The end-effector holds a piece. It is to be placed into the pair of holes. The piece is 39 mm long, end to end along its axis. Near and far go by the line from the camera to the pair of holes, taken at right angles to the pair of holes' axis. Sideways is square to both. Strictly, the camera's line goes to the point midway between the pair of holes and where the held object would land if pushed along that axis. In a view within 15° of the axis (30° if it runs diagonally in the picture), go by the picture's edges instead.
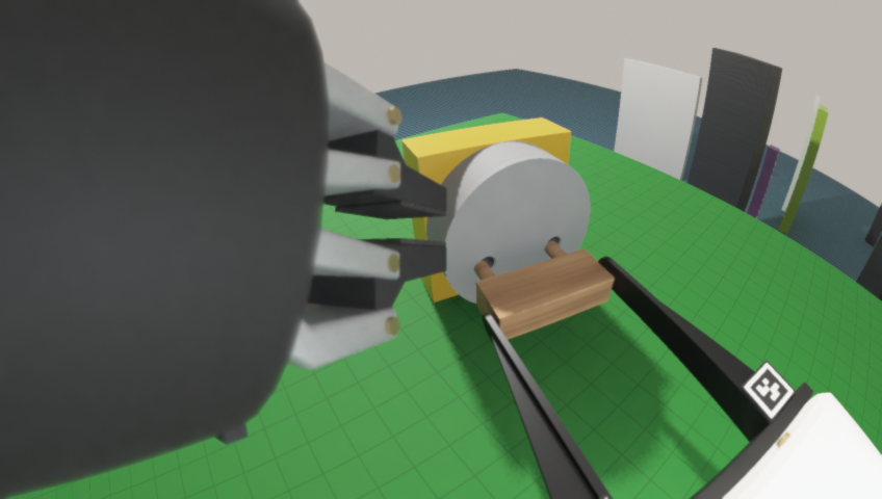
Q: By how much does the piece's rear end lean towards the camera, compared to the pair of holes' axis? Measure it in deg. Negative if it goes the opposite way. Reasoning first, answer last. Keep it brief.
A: Leading end at (516, 256)
30 mm back along its center line: (549, 296)
If it were straight, that would be at (551, 296)
The difference has a component of 0.9 px nearer to the camera
At about 1.33 px/mm, that's 0.9 / 1.33 = 0.7 mm
Its rear end leans asin(0.7 / 30) = 1° that way, so its leading end points further from the camera
So: 1
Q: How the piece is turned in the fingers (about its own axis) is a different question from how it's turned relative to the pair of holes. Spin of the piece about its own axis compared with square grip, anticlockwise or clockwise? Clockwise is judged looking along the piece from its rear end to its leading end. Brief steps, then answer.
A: Across its leading end, its midline runs from (473, 268) to (555, 244)
Square in the fingers, that would run from (474, 273) to (555, 240)
So it's rolled about 8° clockwise
So: Clockwise
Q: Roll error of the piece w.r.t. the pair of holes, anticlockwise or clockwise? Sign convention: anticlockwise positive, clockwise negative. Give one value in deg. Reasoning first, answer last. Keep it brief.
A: Across its leading end, its midline runs from (473, 268) to (555, 244)
Matched to the pair of holes, that would run from (473, 267) to (555, 245)
So it's rolled about 1° anticlockwise
So: 1
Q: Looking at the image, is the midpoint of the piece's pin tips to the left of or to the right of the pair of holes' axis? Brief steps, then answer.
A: Leading end at (516, 256), pair of holes at (522, 254)
Gap along the axis ≈ 0.9 mm
Pushed straight in, it lands at (515, 255)
Its miss has a component of 5.4 px to the left
Scale that way ≈ 2.1 px/mm
Offset = 5.4 / 2.1 = 2.6 mm
So: Left
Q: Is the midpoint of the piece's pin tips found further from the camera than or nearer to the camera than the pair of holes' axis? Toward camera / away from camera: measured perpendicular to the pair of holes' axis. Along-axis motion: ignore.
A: Nearer
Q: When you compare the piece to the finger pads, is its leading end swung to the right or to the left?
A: Right
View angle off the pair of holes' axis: 48°
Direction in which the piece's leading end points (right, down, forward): [-0.32, -0.56, 0.76]
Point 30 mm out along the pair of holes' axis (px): (557, 293)
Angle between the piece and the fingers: 2°
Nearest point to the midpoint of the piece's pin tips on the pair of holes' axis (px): (523, 255)
